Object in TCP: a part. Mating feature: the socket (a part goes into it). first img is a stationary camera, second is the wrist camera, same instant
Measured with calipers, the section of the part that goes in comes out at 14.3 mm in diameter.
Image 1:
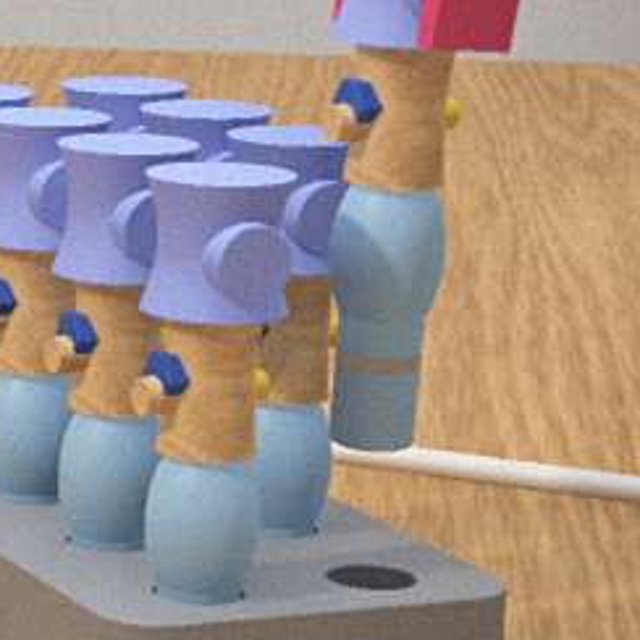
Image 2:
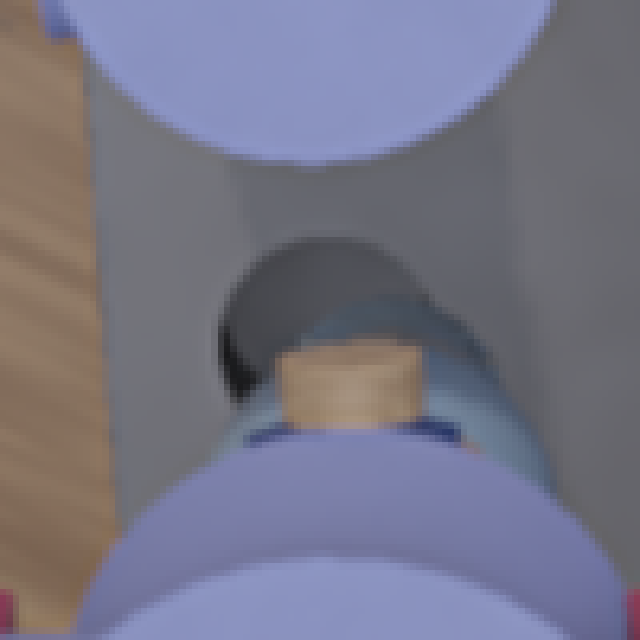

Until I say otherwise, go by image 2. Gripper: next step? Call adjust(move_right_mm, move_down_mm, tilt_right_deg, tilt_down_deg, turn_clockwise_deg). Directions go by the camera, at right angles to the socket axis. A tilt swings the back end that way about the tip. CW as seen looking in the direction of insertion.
adjust(-3.6, -0.1, 3, 0, 0)
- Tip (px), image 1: (370, 441)
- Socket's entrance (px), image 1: (371, 577)
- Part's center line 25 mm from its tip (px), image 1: (383, 300)
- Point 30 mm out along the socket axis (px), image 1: (382, 408)
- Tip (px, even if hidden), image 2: (391, 409)
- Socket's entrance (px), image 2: (328, 346)
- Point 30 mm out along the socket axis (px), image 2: (335, 428)
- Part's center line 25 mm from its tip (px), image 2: (382, 492)
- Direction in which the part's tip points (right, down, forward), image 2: [0.04, -0.21, 0.98]
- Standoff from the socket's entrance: 23.5 mm
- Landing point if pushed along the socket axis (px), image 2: (380, 346)
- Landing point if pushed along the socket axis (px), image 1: (362, 572)
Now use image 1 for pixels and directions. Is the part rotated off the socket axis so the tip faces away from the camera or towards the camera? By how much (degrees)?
Away, 3 degrees
